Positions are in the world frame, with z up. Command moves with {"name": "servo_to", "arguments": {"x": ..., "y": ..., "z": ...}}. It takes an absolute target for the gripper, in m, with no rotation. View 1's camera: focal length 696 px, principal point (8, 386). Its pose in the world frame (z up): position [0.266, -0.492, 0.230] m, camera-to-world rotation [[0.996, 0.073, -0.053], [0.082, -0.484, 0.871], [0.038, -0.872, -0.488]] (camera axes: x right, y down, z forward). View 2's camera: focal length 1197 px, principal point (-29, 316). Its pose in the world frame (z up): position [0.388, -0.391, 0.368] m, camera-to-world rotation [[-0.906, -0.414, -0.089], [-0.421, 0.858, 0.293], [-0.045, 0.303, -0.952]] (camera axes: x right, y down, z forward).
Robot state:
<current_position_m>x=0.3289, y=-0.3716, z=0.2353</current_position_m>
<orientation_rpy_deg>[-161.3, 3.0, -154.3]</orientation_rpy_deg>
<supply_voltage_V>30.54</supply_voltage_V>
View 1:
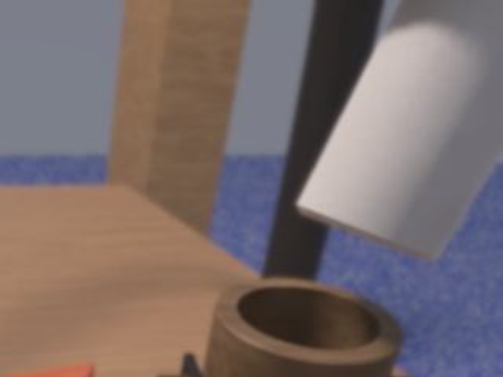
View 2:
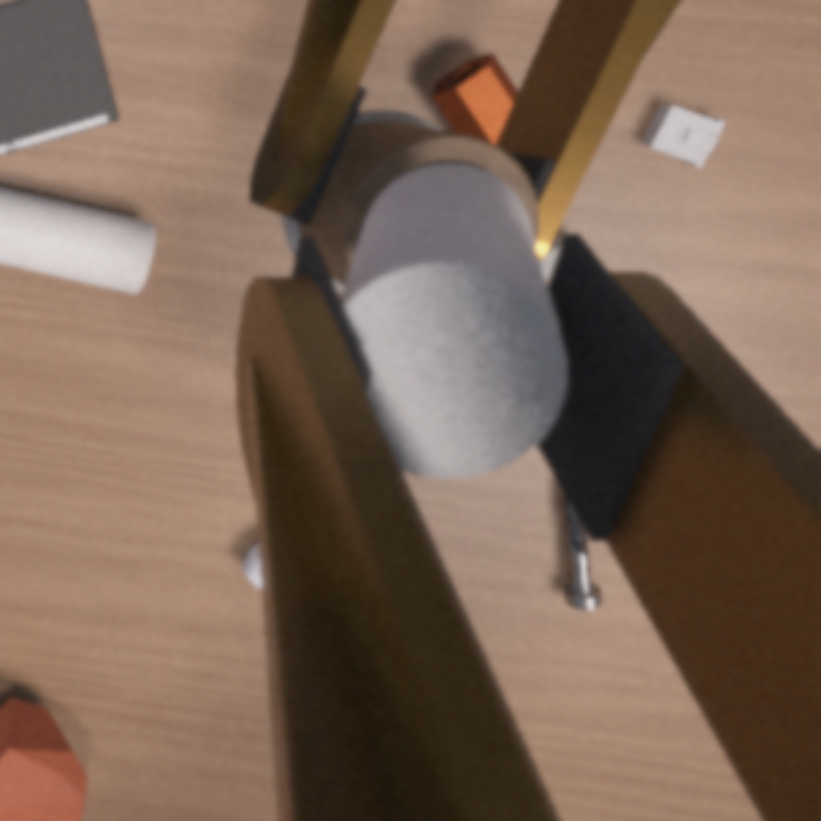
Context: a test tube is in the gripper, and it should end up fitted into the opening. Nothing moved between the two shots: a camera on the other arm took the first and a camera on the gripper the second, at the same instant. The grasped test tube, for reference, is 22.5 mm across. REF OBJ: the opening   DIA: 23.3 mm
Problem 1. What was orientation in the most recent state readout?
[-161.3, 3.0, -154.3]

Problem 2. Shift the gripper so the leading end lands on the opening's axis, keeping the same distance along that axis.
{"name": "servo_to", "arguments": {"x": 0.3235, "y": -0.3723, "z": 0.2351}}

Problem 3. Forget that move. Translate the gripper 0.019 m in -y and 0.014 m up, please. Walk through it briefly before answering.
Now at x=0.3289, y=-0.3716, z=0.2353
Move by x=0.0000, y=-0.0190, z=0.0140
x: 0.3289 + 0.0000 = 0.3289
y: -0.3716 - 0.0190 = -0.3906
z: 0.2353 + 0.0140 = 0.2493
Answer: {"name": "servo_to", "arguments": {"x": 0.3289, "y": -0.3906, "z": 0.2493}}
